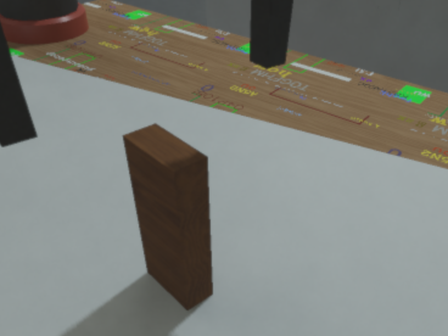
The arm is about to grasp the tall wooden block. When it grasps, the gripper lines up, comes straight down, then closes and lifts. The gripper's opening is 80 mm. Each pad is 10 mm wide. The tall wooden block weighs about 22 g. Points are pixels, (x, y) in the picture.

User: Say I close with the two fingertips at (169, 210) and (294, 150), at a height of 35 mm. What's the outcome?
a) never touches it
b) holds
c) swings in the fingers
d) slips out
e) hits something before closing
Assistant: e
